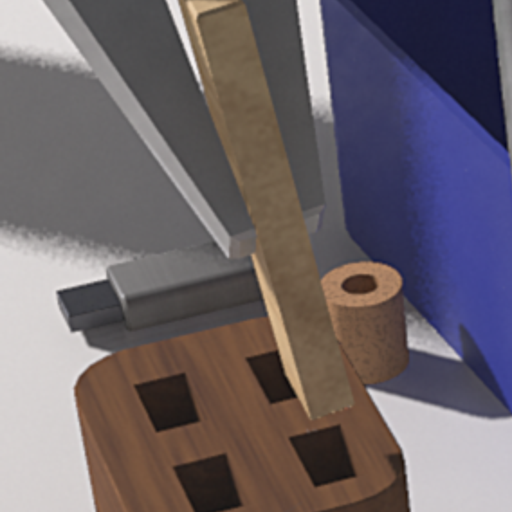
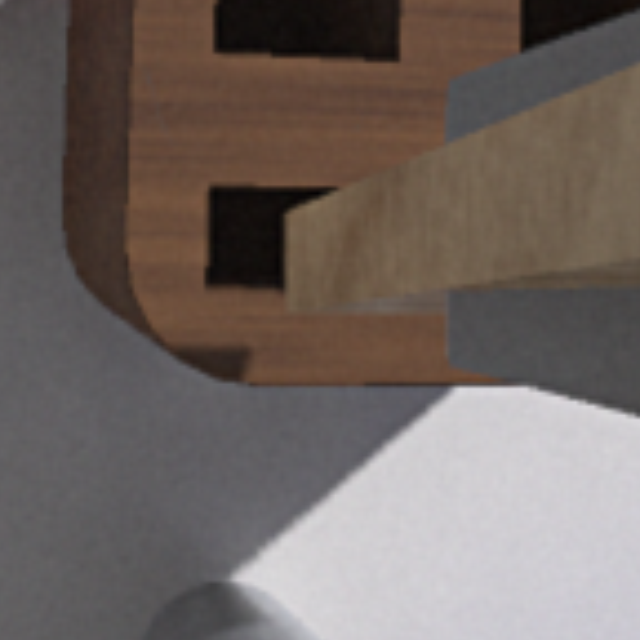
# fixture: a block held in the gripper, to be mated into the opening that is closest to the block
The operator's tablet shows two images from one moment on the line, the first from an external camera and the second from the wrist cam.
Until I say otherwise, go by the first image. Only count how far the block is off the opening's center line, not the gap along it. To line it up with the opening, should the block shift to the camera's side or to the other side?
the camera's side
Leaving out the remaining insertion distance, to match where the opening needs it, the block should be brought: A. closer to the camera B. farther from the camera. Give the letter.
A
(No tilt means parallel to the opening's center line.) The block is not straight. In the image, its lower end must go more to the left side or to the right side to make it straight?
left
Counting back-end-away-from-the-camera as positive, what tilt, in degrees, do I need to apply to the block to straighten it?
3.5 degrees
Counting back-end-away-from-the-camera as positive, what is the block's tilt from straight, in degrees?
-3.5 degrees
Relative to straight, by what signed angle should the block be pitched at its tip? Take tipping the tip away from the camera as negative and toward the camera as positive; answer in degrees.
+3.5°
